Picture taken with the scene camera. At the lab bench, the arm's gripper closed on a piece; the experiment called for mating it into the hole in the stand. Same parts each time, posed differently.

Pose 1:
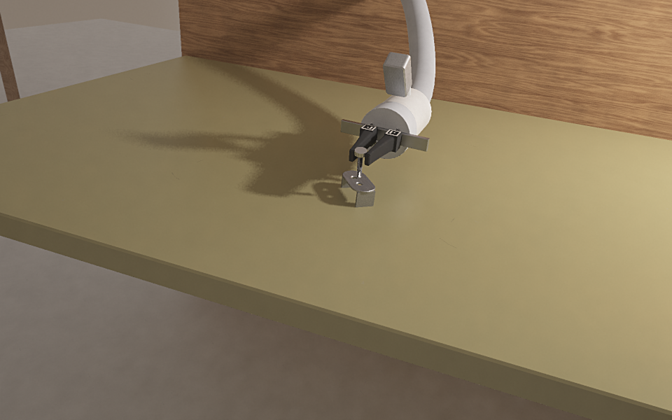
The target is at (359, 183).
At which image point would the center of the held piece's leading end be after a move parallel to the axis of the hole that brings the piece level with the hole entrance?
(357, 183)
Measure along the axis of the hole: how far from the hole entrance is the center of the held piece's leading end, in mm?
9.6 mm

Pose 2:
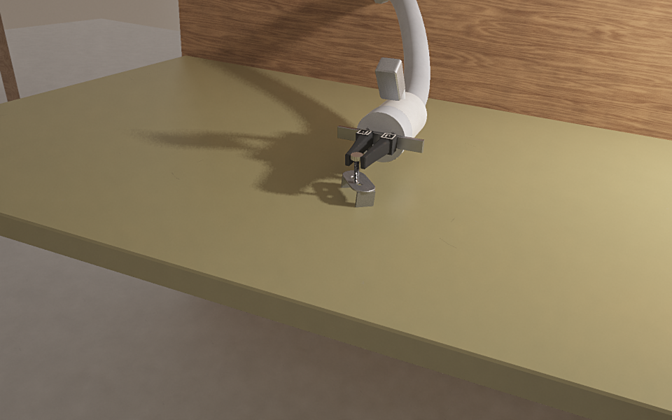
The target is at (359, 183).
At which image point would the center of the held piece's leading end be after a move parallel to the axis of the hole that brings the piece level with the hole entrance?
(356, 182)
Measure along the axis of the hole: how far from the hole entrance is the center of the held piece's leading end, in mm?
0.4 mm

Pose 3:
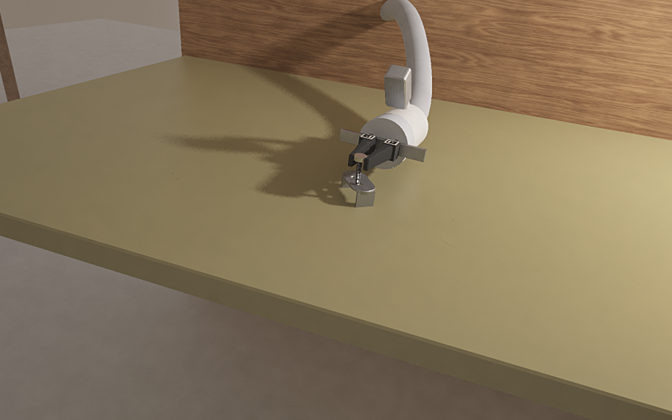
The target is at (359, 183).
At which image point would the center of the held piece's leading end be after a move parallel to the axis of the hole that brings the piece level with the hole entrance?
(356, 184)
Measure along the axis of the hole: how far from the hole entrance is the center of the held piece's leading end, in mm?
1.3 mm

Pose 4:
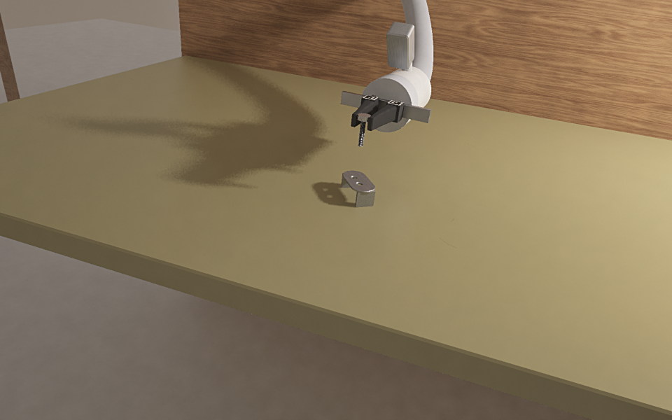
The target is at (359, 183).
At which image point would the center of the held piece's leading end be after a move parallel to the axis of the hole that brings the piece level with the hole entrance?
(355, 183)
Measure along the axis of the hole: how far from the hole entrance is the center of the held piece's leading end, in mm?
46.8 mm

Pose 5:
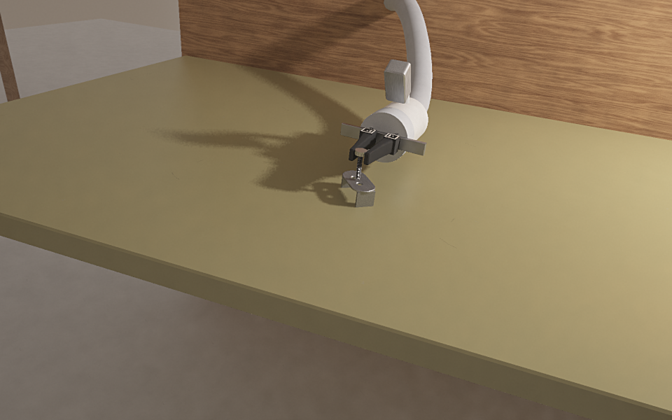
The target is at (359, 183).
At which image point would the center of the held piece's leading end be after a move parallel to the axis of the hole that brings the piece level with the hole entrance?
(357, 180)
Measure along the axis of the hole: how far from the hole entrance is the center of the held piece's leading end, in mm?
2.7 mm

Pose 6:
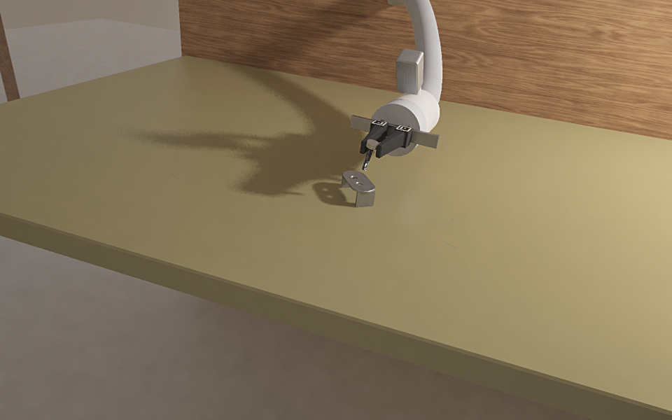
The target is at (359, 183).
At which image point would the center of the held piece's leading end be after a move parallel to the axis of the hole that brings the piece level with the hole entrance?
(361, 185)
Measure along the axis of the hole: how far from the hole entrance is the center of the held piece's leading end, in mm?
20.1 mm

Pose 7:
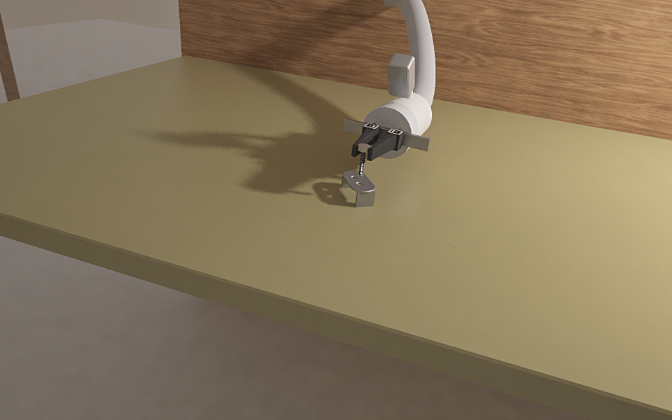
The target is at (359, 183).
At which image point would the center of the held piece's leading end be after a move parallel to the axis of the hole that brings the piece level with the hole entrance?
(359, 183)
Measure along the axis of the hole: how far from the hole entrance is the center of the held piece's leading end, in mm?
11.9 mm

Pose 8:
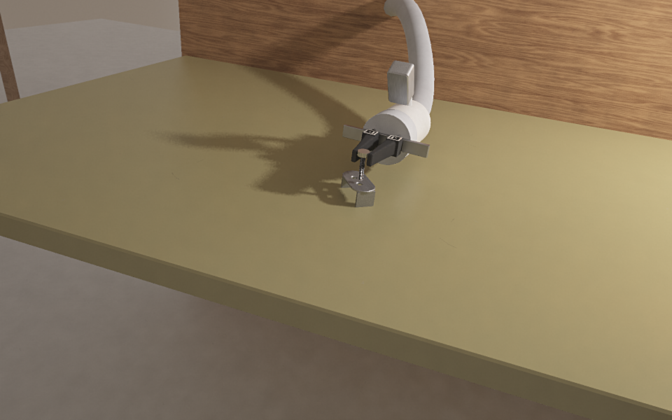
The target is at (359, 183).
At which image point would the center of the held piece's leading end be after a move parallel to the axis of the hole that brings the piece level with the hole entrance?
(359, 183)
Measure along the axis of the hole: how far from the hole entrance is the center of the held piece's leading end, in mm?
5.1 mm
